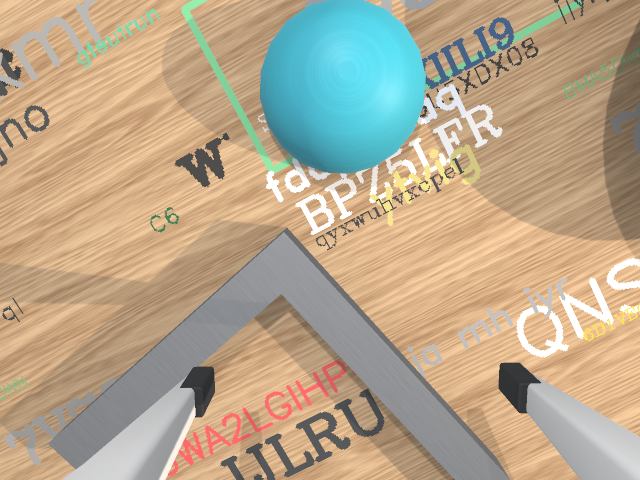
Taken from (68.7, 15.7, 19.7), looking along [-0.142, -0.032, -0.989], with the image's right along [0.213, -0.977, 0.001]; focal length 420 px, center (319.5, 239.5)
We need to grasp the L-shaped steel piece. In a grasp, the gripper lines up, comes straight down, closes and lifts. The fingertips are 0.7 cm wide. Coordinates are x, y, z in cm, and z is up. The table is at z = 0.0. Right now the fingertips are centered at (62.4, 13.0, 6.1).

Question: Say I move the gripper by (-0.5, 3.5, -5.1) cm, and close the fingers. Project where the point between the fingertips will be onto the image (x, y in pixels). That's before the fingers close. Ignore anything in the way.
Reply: (269, 319)

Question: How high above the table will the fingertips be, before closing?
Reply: 1.0 cm

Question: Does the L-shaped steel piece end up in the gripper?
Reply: No

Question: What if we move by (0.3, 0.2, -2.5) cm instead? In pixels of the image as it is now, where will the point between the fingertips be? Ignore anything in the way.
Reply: (348, 341)

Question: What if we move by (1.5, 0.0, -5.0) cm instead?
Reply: (354, 296)
